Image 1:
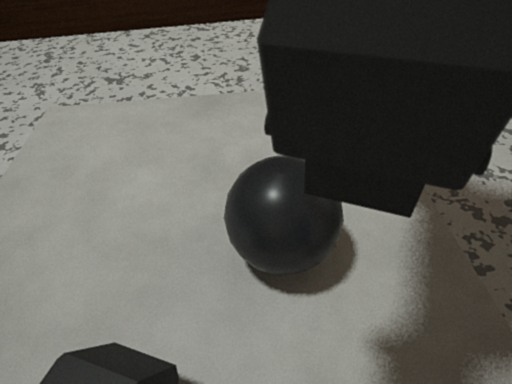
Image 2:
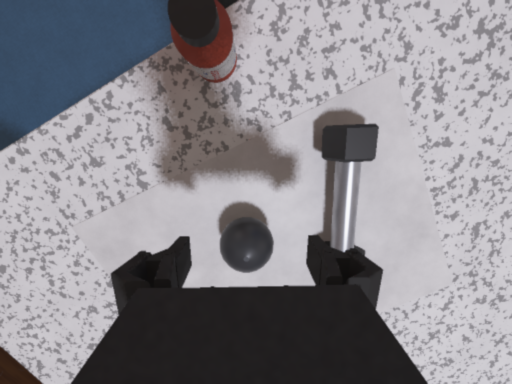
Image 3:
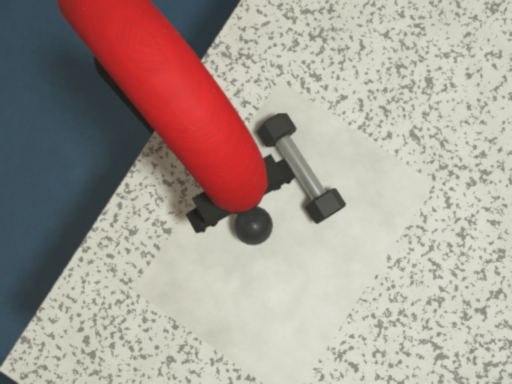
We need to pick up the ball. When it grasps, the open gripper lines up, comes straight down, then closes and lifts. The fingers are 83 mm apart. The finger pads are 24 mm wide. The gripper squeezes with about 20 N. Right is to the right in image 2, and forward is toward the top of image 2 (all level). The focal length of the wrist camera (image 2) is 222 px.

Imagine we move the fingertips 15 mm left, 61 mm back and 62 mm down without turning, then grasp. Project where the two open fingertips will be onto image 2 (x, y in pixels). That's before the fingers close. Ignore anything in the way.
(195, 272) and (274, 271)

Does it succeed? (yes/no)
no
